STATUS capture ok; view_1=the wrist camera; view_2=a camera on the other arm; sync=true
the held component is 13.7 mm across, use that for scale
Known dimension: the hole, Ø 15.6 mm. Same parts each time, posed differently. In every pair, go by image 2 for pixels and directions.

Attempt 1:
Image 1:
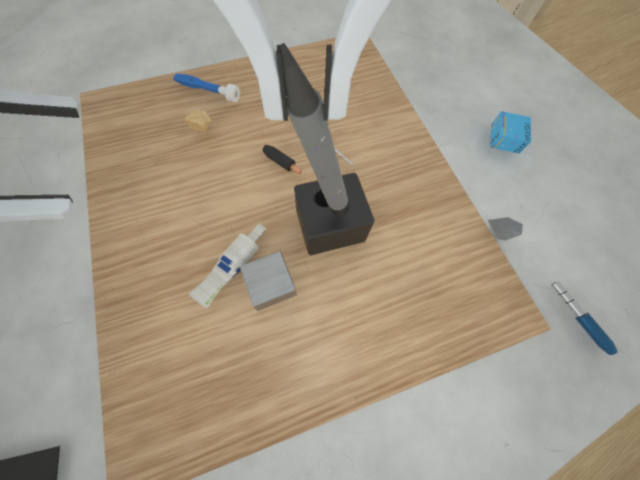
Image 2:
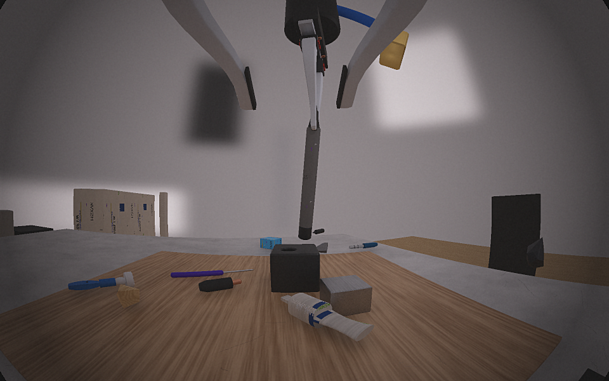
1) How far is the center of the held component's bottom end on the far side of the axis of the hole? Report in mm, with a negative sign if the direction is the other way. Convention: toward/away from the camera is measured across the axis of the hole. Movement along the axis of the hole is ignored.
6.5
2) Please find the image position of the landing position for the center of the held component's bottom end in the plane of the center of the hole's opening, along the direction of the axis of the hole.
(304, 248)
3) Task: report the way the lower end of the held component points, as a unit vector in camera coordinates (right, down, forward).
[-0.08, 0.98, 0.18]

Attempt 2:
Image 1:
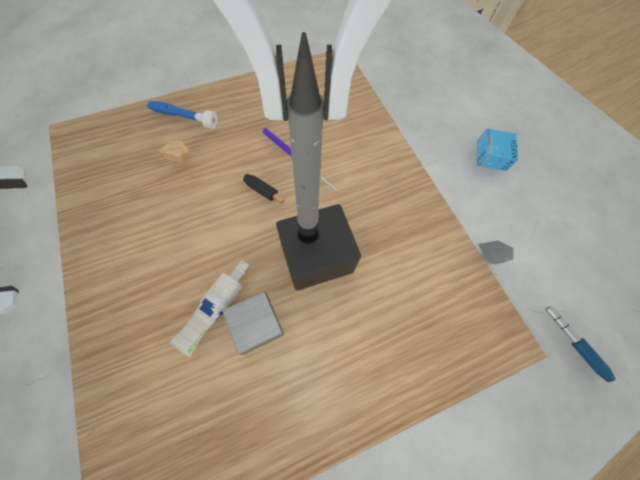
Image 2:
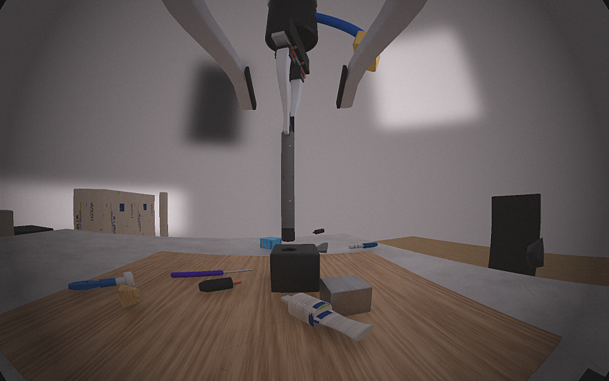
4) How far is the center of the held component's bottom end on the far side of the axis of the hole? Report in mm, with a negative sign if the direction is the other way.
0.0
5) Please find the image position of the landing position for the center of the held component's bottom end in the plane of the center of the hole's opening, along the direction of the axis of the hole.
(288, 249)
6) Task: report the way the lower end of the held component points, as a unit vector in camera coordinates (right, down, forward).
[0.01, 1.00, -0.06]

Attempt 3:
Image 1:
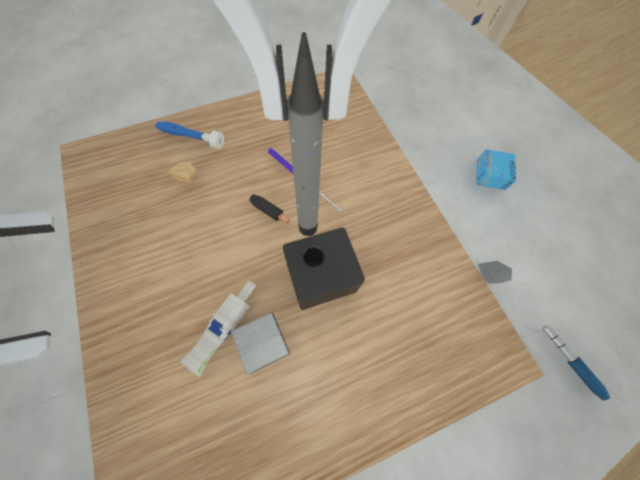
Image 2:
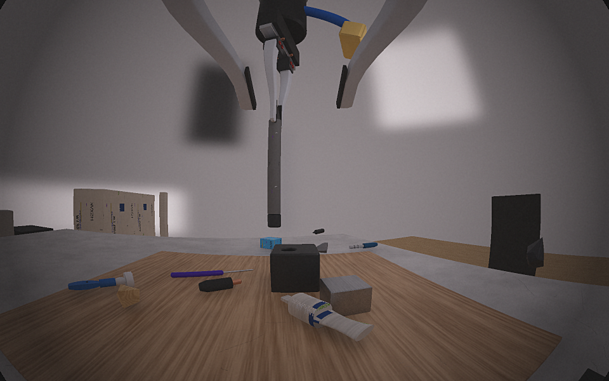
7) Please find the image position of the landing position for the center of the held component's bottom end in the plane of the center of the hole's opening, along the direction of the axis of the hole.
(274, 249)
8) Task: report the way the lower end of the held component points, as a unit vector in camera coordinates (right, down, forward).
[0.01, 1.00, -0.06]
